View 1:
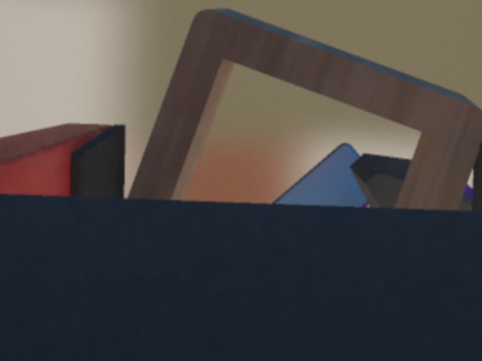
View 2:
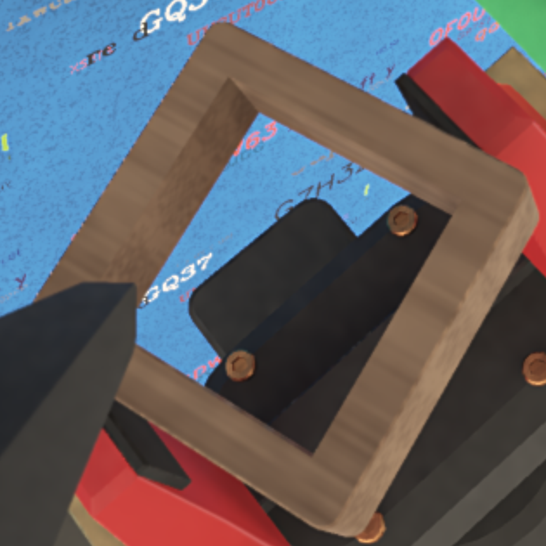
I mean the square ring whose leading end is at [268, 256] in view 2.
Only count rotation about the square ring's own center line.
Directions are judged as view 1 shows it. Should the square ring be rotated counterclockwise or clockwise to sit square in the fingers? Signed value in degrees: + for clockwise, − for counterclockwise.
-18
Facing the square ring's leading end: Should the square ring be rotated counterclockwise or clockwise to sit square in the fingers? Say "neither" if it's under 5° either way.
Clockwise
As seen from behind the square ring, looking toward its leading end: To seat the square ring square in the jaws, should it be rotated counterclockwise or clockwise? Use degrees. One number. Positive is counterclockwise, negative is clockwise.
18
